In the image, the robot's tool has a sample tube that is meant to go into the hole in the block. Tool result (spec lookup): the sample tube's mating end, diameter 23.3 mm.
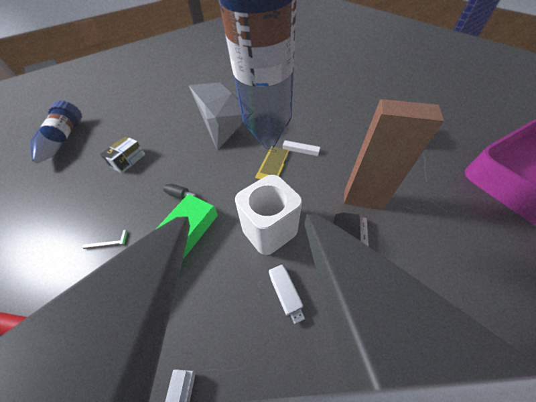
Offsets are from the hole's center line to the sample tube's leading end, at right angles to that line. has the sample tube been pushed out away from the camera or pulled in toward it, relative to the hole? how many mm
pushed out away from the camera, 3.3 mm
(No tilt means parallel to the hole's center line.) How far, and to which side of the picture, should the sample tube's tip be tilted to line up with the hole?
2° to the left
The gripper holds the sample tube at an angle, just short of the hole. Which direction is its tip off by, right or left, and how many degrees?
Right, 2 degrees
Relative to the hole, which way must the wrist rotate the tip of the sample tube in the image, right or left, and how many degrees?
Left, 2 degrees
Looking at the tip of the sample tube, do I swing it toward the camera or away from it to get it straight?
Toward
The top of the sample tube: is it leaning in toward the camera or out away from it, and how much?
In toward the camera, 7 degrees
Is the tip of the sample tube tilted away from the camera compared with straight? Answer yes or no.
yes
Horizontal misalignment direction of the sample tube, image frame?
right
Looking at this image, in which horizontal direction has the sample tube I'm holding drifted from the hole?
To the right.
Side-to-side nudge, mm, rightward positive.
-2.5 mm
